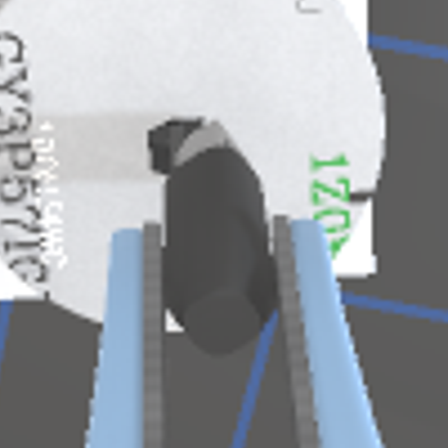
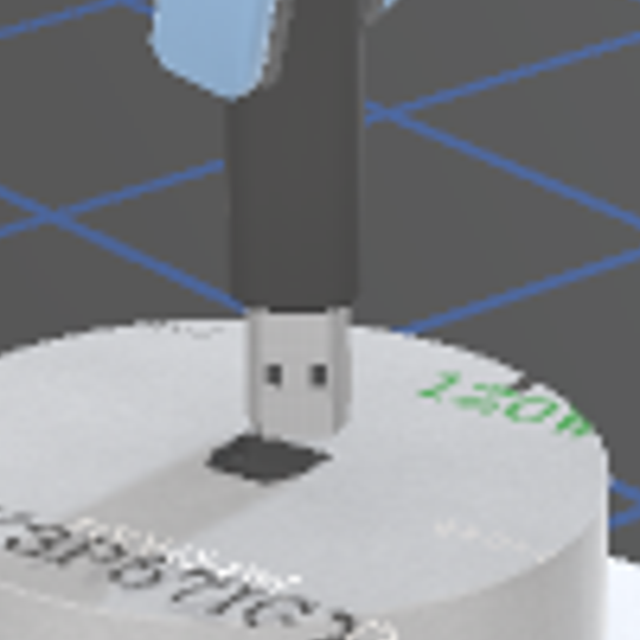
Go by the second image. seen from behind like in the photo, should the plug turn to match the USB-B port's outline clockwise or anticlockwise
clockwise

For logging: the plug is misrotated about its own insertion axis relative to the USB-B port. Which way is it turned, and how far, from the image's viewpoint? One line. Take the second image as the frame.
counterclockwise 31 degrees

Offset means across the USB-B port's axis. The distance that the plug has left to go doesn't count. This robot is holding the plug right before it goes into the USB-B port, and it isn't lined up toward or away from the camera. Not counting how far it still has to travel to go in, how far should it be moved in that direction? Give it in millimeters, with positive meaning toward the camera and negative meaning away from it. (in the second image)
+3.3 mm

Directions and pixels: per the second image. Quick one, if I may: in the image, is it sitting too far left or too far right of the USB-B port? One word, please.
right

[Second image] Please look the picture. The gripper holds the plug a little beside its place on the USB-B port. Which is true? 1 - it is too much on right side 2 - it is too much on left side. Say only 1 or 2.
1

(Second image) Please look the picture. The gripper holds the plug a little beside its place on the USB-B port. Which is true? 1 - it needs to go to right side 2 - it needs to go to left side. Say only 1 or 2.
2

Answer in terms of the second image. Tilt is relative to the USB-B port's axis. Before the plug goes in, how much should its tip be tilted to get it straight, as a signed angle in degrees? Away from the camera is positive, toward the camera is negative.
-3°

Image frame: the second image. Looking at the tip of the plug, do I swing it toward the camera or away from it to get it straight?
Toward
